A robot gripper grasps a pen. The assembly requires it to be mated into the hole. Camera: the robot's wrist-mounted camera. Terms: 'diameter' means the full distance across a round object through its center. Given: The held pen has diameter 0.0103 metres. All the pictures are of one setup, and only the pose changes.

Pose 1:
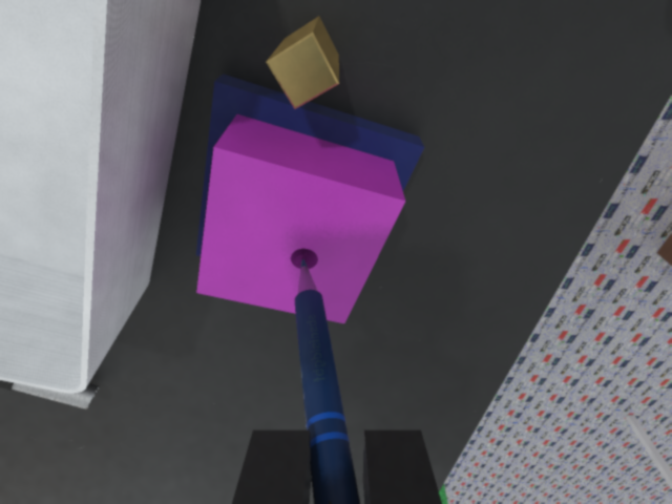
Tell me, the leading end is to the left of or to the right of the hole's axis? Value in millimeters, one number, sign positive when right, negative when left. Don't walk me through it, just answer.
-0.4
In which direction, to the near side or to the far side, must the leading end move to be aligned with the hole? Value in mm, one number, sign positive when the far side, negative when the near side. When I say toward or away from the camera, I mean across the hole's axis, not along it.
+0.1
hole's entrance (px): (304, 259)
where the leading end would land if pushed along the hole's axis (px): (303, 258)
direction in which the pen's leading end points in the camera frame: [-0.17, -0.59, 0.79]

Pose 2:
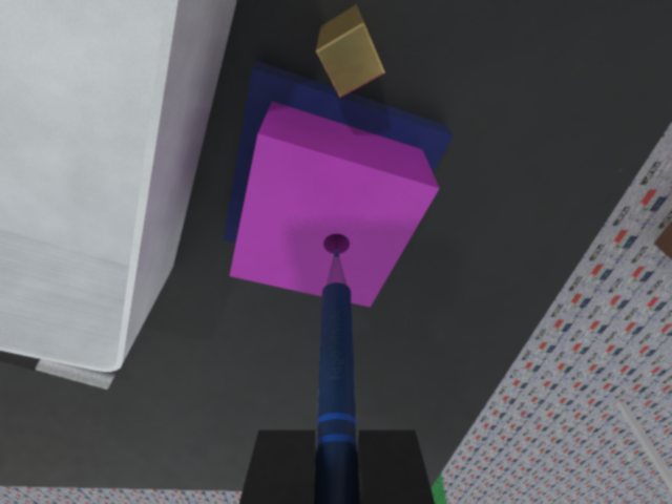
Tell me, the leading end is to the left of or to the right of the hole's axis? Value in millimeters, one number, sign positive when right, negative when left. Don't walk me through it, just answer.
-0.1
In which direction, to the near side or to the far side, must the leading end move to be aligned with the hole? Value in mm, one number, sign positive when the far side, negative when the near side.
+3.1
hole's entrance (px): (336, 244)
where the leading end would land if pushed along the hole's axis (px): (336, 238)
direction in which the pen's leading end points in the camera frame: [0.00, -0.65, 0.76]

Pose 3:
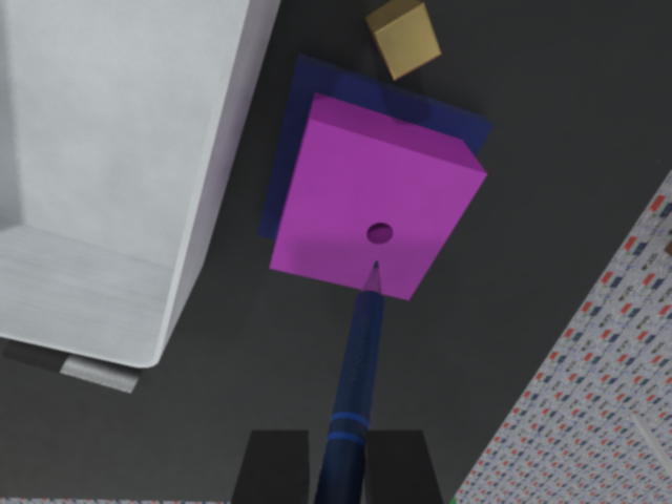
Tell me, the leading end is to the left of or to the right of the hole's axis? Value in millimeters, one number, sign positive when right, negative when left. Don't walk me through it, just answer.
-2.9
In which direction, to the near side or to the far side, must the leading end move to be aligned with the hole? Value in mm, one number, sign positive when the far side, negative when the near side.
-5.8
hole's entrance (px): (379, 233)
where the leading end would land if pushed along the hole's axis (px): (374, 245)
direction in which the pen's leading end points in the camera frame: [0.19, -0.58, 0.79]

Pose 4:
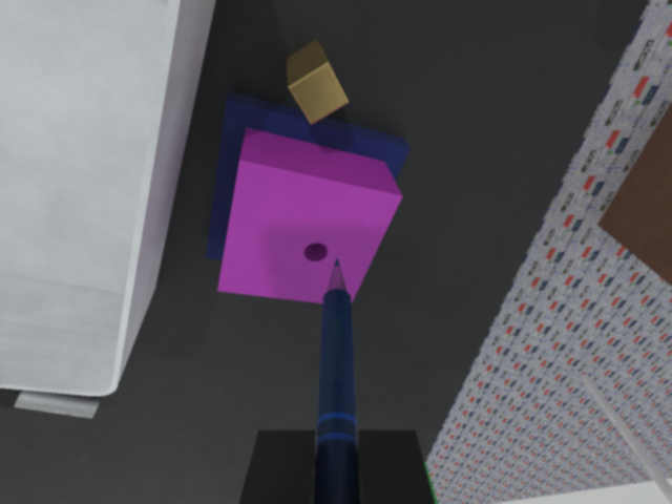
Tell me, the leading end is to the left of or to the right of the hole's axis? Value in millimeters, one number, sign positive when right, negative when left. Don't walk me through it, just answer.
+8.7
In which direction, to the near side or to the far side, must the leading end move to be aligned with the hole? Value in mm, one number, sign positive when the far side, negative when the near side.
+9.9
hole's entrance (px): (315, 252)
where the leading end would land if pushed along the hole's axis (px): (331, 233)
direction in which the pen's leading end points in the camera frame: [0.00, -0.59, 0.81]

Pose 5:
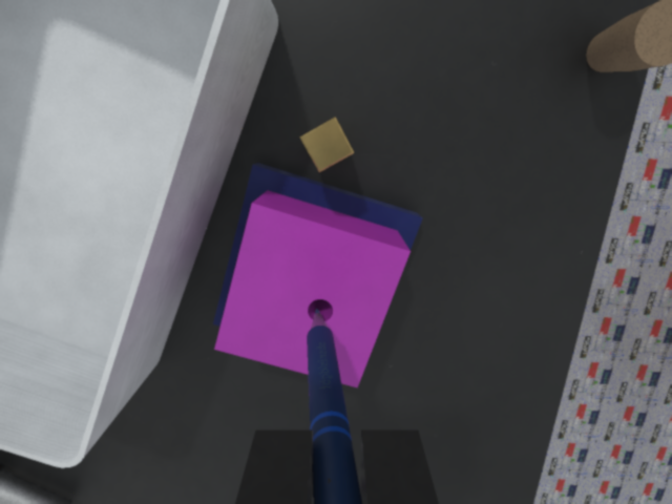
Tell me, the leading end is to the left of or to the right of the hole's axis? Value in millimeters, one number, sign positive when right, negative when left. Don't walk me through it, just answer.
-1.5
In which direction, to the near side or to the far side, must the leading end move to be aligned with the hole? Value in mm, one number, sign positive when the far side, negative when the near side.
+0.3
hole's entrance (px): (320, 310)
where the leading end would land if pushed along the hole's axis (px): (317, 309)
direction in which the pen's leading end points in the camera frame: [-0.10, -0.27, 0.96]

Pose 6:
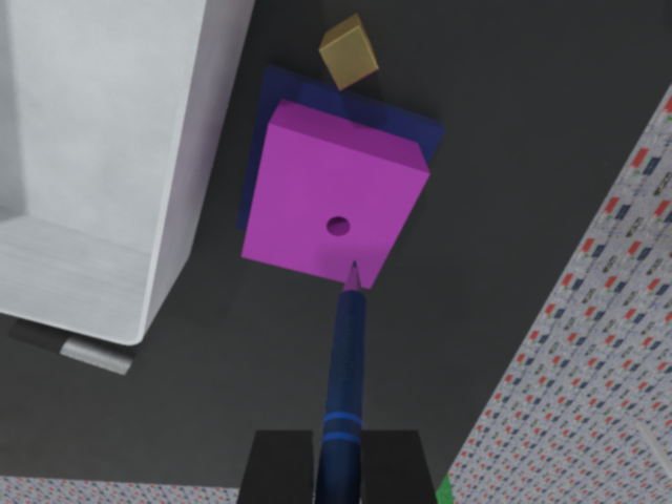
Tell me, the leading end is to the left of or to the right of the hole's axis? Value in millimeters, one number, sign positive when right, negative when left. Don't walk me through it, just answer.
+7.4
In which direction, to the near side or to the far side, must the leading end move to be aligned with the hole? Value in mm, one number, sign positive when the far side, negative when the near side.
-0.2
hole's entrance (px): (338, 226)
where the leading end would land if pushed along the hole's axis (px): (354, 227)
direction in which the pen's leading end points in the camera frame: [0.09, -0.58, 0.81]

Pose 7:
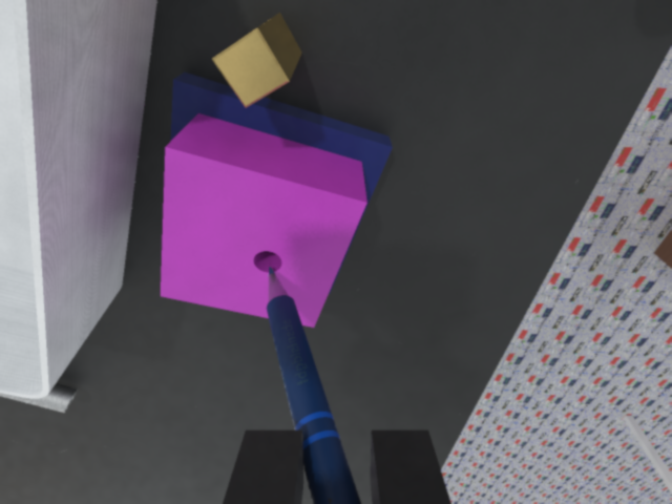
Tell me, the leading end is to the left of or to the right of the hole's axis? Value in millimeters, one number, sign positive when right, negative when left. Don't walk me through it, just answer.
+1.4
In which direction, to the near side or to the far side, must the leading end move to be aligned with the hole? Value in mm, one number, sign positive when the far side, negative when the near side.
-2.5
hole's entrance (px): (267, 262)
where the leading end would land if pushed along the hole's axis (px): (270, 267)
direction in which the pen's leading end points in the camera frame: [-0.32, -0.55, 0.77]

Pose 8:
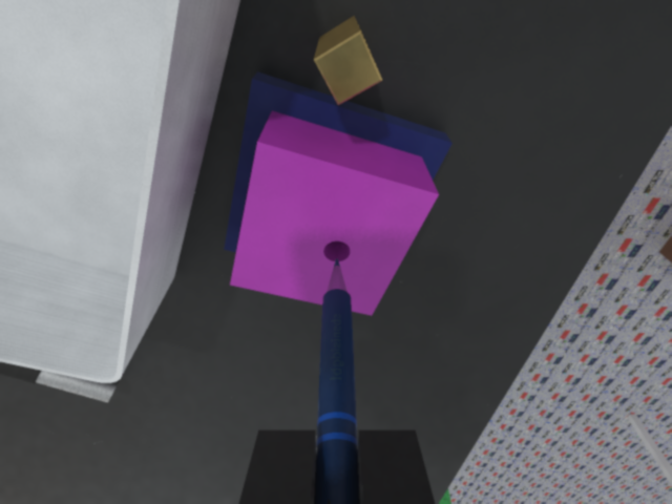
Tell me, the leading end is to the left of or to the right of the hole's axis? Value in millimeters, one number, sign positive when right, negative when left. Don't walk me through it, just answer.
0.0
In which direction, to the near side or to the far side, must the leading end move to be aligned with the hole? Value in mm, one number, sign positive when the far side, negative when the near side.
0.0
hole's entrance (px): (336, 251)
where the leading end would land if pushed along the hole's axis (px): (336, 251)
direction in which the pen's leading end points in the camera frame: [0.00, -0.59, 0.81]
